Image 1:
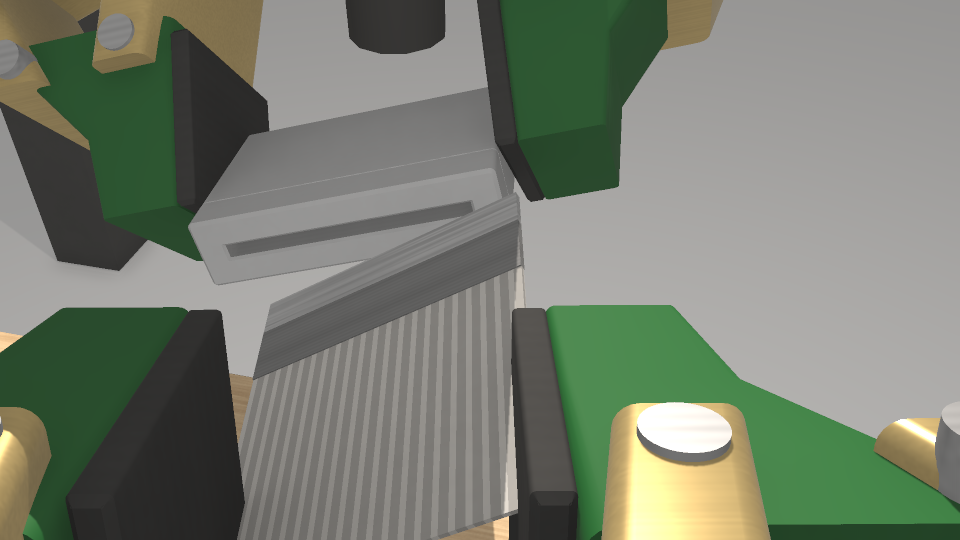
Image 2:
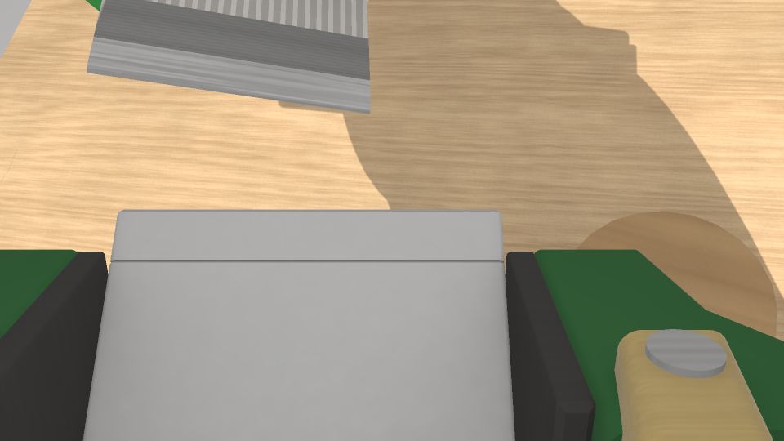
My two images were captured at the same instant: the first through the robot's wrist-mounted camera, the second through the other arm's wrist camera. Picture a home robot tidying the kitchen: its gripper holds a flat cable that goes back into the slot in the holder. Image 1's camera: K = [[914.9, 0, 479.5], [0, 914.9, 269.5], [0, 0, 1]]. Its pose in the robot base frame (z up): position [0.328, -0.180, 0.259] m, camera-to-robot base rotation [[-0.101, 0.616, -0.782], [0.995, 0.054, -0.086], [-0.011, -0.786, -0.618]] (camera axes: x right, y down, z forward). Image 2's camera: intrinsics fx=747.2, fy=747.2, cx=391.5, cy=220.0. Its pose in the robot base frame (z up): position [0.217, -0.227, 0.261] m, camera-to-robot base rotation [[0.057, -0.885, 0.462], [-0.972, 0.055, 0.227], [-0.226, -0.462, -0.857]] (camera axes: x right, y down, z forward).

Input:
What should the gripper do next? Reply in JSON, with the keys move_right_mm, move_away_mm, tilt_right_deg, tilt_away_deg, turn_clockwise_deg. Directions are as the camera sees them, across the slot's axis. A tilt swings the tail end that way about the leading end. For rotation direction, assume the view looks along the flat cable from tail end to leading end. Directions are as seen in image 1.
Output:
{"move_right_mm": -4.7, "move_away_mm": 7.2, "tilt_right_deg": -7, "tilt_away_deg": -6, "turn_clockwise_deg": 16}

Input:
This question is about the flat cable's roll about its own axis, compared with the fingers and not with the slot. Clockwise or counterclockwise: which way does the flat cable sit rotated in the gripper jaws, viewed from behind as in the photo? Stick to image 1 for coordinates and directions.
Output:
Counterclockwise

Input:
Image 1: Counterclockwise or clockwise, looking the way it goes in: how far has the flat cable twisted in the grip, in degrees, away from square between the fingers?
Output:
counterclockwise, 29 degrees
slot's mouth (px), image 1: [346, 231]
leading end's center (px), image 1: [389, 253]
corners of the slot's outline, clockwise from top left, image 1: [224, 246], [470, 202], [473, 215], [230, 258]
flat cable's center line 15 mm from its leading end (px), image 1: [376, 370]
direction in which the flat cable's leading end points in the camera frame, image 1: [-0.01, -0.65, 0.76]
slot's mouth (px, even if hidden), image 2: [313, 225]
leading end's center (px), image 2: [235, 92]
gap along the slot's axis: 12.6 mm
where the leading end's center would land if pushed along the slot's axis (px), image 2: [223, 210]
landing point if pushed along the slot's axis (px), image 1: [407, 190]

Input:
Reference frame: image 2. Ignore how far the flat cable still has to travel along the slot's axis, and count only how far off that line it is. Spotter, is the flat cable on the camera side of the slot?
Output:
Yes
